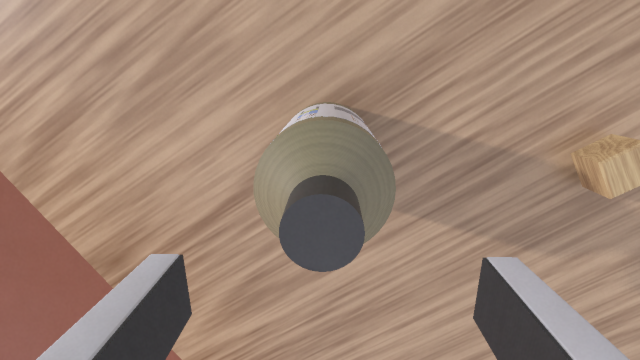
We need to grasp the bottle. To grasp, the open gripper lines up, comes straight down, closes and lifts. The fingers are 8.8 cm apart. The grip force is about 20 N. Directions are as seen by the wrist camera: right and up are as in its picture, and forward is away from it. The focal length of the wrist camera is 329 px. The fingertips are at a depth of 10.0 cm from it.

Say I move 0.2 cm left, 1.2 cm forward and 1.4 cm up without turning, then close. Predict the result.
It's held firmly, and lifts cleanly.

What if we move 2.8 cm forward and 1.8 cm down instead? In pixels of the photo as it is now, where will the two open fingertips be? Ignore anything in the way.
[216, 308] and [443, 311]

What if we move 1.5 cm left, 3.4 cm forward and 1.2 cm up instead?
[184, 228] and [399, 230]

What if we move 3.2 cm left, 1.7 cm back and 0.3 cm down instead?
[37, 318] and [381, 323]

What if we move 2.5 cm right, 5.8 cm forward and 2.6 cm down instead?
[288, 301] and [473, 304]

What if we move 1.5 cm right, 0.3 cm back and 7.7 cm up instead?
[233, 31] and [533, 27]

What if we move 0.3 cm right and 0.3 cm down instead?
[196, 295] and [486, 299]

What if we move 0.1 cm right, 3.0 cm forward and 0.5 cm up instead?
[221, 249] and [444, 250]
